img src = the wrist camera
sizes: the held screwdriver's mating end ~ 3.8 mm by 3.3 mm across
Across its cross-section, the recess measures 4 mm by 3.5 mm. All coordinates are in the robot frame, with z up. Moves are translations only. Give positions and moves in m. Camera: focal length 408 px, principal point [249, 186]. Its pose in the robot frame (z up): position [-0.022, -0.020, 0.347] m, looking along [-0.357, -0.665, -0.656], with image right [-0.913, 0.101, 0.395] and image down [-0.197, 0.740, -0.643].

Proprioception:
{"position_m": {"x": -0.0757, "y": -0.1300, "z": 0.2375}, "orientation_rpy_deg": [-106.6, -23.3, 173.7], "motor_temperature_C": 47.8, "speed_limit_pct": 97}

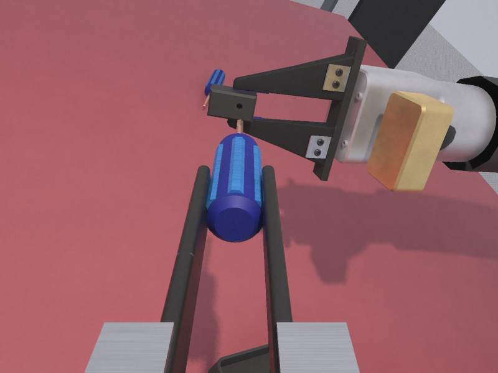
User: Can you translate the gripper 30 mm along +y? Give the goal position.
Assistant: {"x": -0.0757, "y": -0.1000, "z": 0.2375}

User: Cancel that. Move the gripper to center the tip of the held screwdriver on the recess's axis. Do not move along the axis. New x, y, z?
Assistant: {"x": -0.0746, "y": -0.1306, "z": 0.2387}
